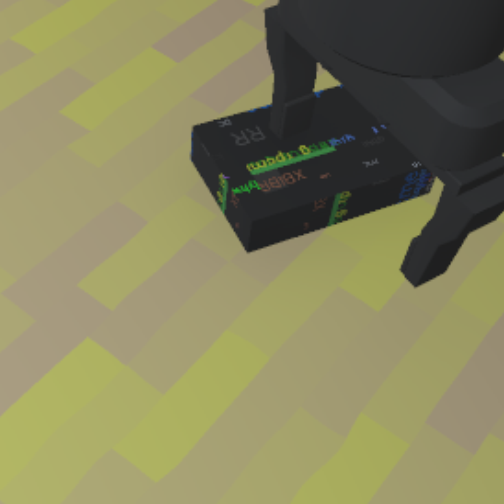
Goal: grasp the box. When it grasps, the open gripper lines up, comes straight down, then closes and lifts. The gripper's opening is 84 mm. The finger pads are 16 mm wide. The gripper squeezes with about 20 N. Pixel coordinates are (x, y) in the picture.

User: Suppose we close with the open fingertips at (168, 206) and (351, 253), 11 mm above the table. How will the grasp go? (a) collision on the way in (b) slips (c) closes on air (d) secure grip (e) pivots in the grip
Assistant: b
